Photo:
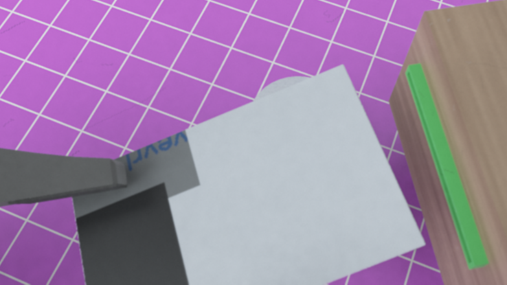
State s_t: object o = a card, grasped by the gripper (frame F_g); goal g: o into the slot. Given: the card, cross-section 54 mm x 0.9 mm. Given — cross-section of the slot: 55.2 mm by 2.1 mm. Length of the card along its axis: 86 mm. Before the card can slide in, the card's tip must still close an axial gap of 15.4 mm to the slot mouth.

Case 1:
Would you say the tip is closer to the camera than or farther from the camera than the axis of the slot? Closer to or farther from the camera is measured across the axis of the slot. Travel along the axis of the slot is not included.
closer

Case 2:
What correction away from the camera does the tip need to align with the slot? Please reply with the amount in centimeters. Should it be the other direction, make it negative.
0.41

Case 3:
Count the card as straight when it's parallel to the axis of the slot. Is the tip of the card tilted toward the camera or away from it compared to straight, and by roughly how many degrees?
Toward the camera, 10°

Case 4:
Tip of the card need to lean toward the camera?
No

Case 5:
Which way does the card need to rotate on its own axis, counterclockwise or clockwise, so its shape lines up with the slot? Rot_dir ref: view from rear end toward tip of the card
clockwise

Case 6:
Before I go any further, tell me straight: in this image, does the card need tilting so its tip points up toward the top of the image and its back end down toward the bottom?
No

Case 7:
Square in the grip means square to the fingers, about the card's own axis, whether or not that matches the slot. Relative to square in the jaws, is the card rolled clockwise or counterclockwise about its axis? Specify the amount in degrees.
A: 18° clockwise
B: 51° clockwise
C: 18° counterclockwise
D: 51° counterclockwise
C

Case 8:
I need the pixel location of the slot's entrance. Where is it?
(436, 160)

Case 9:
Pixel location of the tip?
(381, 147)

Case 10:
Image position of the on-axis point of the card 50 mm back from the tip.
(205, 218)

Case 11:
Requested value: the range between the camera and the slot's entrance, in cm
15.8 cm

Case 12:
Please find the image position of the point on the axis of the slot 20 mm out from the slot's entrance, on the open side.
(364, 172)

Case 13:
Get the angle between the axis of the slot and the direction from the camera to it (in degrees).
70°

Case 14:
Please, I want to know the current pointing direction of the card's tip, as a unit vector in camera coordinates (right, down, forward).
[0.92, -0.38, -0.06]

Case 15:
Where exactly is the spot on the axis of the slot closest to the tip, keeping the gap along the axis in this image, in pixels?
(381, 169)

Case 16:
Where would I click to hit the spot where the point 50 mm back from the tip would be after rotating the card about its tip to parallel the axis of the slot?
(189, 179)

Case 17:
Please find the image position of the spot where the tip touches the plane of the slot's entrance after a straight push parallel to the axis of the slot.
(437, 137)

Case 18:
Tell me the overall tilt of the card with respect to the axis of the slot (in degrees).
16°
